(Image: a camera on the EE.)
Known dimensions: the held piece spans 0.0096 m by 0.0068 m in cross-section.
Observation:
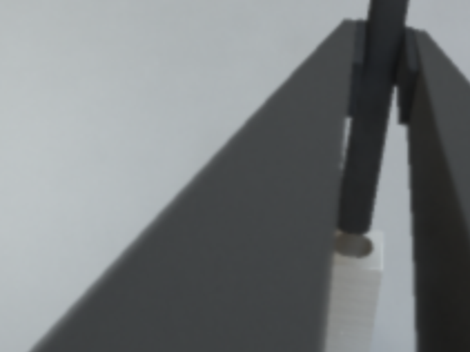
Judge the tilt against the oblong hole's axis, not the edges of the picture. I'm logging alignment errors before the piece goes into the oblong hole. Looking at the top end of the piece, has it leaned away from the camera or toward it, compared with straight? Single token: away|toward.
away
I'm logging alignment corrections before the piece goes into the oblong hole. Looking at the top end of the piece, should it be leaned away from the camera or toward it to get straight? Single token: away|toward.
toward
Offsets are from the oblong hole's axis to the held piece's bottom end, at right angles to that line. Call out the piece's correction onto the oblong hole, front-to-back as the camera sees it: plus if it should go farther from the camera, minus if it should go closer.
-1.4 mm
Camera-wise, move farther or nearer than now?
Nearer
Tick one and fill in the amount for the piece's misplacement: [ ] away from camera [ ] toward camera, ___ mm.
Away from camera, 1.4 mm
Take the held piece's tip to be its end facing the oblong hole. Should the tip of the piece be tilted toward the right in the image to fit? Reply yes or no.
yes
